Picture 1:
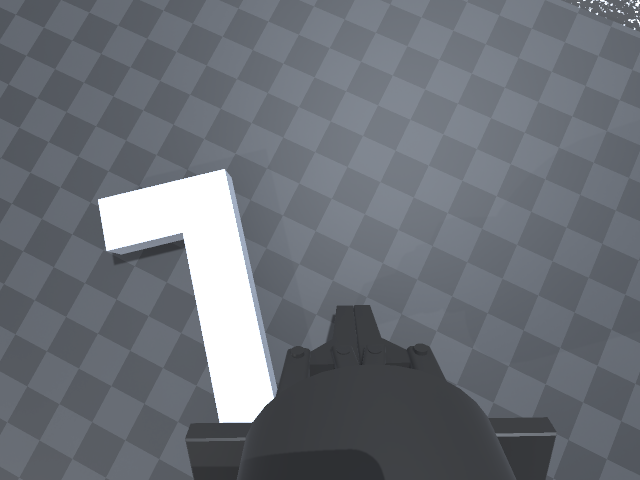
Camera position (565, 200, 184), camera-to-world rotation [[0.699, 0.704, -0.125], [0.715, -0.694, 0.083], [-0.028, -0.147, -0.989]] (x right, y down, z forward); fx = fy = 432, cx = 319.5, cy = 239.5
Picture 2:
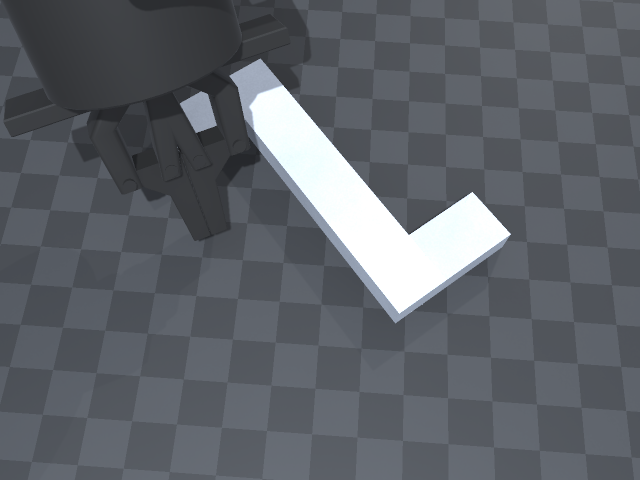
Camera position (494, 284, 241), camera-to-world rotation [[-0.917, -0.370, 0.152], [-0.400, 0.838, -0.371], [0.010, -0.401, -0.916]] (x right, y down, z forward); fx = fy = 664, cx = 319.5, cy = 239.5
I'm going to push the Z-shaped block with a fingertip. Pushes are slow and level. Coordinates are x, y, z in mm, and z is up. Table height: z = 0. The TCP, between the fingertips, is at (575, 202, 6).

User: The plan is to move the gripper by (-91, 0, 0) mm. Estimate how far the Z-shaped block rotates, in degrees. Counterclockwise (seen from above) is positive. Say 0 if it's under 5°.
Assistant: 11
